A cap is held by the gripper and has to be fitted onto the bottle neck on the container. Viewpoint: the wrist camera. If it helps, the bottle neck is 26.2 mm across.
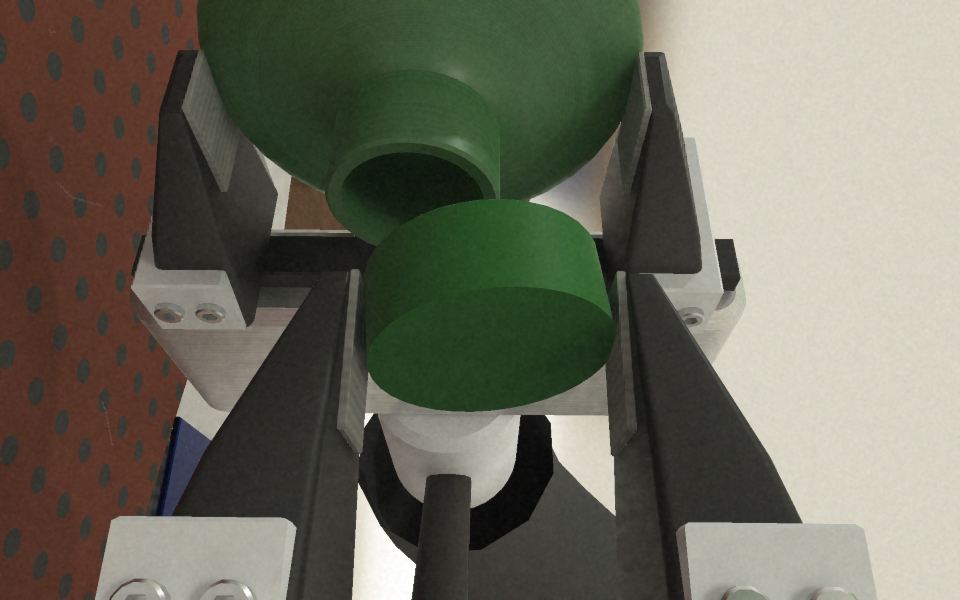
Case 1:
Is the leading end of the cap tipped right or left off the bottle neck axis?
Left
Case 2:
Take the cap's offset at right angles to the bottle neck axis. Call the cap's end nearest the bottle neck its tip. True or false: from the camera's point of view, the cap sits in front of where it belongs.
True
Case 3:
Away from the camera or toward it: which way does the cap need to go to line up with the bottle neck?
away
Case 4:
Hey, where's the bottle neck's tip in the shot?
[412, 203]
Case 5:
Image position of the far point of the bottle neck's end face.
[413, 253]
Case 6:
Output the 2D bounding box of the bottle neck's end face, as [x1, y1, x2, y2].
[328, 143, 495, 253]
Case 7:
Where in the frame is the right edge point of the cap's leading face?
[594, 269]
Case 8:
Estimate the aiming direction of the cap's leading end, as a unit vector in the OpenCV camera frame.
[-0.10, -0.83, 0.54]
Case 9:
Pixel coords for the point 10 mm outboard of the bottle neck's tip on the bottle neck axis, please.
[408, 256]
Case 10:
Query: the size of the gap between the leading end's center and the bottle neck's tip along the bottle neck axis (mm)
13.2 mm
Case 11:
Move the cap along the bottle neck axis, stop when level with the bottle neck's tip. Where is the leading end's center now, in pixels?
[482, 202]
